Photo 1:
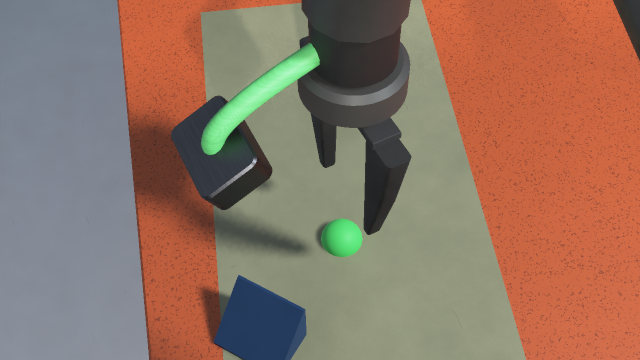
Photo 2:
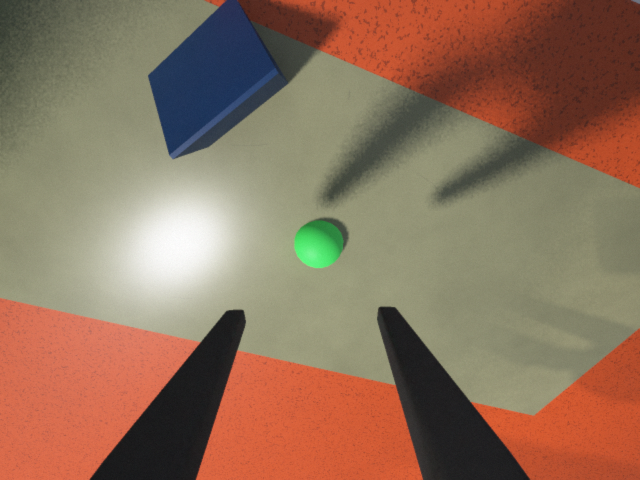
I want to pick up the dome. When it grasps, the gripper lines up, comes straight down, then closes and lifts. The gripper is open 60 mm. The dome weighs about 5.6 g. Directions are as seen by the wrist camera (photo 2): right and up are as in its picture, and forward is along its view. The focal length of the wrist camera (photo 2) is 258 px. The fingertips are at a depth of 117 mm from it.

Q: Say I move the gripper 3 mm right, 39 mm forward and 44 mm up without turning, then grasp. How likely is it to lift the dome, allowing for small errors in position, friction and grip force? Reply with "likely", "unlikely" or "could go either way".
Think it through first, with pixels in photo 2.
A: Open fingertips: (268, 223) and (368, 222)
Their height above the table: 11 mm
Way in: clear.
Between the pads: nothing. They close 1 mm to the side of it.
Answer: unlikely

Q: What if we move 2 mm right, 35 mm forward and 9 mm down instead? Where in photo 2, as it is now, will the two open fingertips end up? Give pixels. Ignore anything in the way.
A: (265, 315) and (367, 312)

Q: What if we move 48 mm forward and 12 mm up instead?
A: (266, 275) and (360, 273)

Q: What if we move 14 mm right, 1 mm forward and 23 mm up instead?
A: (275, 265) and (406, 263)

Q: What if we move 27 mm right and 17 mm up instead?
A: (304, 278) and (436, 276)
